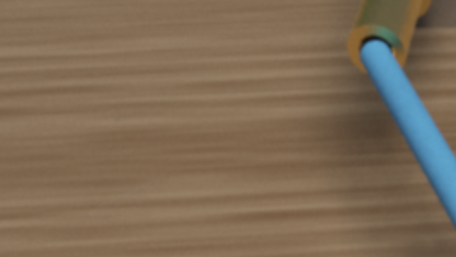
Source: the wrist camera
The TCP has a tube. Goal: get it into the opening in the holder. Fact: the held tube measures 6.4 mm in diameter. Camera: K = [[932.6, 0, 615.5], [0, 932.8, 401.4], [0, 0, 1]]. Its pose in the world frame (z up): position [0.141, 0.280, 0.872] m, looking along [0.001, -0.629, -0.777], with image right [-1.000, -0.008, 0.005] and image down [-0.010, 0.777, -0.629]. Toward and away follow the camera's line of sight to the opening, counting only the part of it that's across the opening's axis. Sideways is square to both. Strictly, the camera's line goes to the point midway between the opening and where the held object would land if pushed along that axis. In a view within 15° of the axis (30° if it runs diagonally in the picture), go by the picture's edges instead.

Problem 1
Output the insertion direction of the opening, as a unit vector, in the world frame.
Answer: [0.00, -1.00, 0.00]
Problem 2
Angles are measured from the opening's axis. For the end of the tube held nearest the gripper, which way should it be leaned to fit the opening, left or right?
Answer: left
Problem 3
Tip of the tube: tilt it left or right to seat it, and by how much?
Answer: Right by 24°
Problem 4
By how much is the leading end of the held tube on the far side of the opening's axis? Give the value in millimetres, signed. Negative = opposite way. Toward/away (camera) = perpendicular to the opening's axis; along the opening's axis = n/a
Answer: 0
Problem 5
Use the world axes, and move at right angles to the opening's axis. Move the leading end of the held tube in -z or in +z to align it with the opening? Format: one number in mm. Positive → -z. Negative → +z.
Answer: 0
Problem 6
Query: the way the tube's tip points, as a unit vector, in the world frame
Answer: [0.44, -0.90, 0.01]
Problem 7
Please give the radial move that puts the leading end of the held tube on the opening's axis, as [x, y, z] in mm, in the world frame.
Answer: [0.0, 0.0, 0.0]
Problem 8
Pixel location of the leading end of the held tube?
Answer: (375, 55)
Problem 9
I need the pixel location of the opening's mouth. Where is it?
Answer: (376, 51)
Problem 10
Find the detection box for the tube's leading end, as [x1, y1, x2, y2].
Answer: [360, 41, 390, 70]
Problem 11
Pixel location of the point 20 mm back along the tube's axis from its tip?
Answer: (405, 106)
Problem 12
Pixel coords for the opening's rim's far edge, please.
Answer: (372, 64)
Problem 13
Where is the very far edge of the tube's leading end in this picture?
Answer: (372, 69)
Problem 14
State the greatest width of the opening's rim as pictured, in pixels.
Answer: 34 px
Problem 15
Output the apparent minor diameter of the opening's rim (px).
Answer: 27 px
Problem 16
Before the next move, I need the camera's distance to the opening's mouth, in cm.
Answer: 21.4 cm
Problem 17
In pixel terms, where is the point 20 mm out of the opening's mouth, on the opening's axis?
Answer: (359, 107)
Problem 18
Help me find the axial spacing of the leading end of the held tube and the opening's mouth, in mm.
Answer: 2 mm
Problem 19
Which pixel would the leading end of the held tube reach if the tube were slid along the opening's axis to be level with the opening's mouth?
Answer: (376, 51)
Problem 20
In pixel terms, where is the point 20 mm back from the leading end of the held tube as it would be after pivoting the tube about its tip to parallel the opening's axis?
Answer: (357, 111)
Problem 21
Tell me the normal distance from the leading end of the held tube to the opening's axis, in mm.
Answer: 0 mm
